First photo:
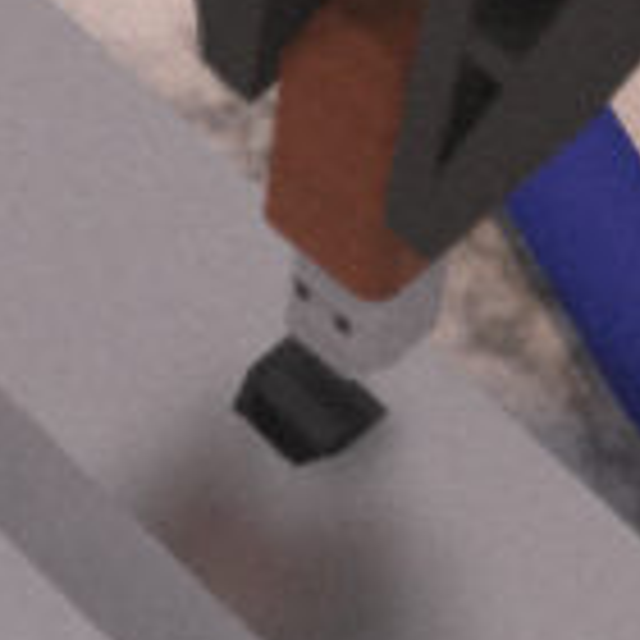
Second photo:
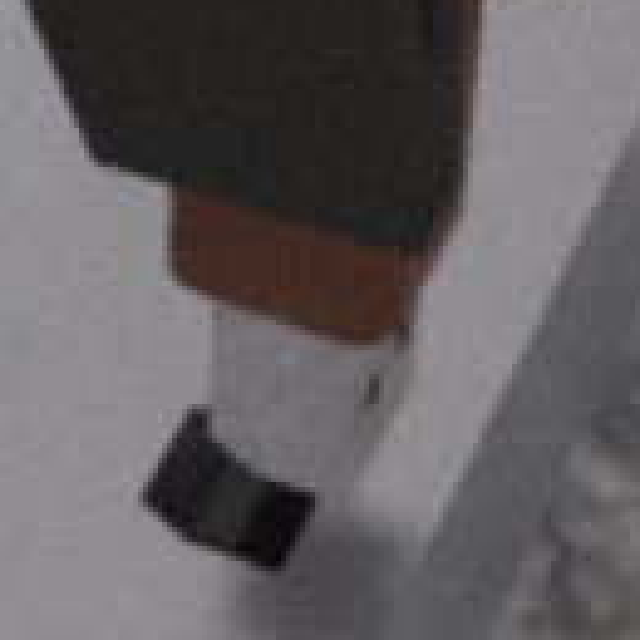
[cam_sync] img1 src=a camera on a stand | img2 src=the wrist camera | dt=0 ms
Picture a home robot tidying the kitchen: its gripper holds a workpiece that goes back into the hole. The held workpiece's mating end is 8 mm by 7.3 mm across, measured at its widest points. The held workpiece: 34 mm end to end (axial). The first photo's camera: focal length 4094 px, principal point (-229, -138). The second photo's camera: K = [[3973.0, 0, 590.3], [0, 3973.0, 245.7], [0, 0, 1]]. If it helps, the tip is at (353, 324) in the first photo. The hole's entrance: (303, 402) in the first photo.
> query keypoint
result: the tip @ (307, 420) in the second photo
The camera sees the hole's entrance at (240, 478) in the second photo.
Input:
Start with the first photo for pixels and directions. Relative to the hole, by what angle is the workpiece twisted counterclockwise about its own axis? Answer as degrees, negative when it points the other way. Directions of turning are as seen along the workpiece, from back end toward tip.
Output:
1
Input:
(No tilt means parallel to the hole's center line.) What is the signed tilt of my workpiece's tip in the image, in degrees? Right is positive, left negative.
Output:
4°
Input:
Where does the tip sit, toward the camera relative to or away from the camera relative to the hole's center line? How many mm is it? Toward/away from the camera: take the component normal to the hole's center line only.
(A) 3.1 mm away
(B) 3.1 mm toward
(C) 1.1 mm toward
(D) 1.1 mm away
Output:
A
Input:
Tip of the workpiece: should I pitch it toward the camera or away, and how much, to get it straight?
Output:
Away, 4°
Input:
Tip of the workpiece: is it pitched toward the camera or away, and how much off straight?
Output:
Toward, 4°
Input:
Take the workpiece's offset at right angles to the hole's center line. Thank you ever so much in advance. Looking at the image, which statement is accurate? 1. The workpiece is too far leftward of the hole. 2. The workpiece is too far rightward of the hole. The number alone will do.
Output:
2
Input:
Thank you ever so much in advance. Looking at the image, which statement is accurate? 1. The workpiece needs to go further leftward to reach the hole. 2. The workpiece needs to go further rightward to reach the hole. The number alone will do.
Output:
1
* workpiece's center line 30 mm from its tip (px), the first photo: (395, 47)
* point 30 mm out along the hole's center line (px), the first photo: (365, 173)
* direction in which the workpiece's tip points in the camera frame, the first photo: [0.02, 0.64, 0.77]
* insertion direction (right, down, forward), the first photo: [-0.02, 0.57, 0.82]
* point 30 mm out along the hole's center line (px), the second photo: (211, 61)
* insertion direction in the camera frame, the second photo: [-0.03, 0.62, 0.79]
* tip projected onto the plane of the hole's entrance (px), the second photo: (310, 501)
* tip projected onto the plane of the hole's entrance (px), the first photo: (340, 370)
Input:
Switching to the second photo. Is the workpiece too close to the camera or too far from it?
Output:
Too close
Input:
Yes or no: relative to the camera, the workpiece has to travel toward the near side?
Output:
No
